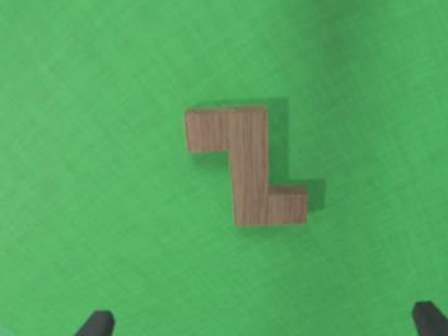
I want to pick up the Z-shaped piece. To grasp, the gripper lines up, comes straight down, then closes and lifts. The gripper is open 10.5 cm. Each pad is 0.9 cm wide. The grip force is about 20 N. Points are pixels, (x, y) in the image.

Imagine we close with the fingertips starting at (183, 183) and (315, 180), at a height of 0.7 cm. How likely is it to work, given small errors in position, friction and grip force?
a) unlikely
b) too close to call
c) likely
c
